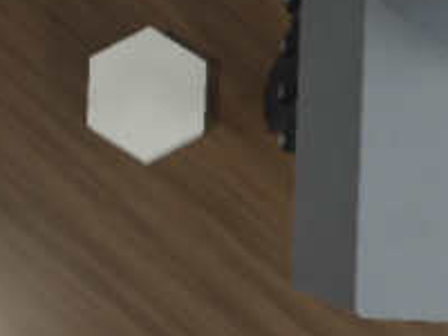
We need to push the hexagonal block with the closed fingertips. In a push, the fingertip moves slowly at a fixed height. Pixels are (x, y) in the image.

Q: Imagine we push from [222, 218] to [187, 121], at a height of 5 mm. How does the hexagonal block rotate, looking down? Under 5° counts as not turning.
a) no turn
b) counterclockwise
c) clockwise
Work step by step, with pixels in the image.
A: In the image, it goes mostly up.
The center of mass is at [147, 97].
The push's line passes right of the center of mass.
Pushing up, right of the center of mass, turns it counterclockwise.
Answer: b
